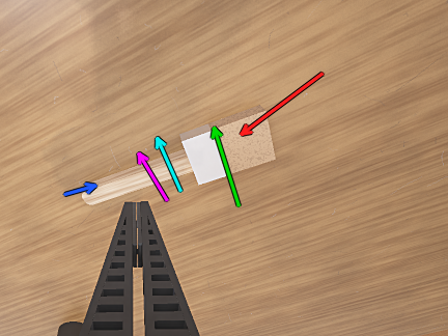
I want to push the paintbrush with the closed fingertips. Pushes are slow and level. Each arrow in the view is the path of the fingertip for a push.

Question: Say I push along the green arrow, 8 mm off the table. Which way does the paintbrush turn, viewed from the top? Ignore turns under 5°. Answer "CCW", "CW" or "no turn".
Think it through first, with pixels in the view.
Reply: The push goes from [238, 205] to [214, 128].
In the view, it goes mostly up.
The center of mass is at [190, 159].
The push's line passes right of the center of mass.
Pushing up, right of the center of mass, turns it counterclockwise.
Answer: CCW
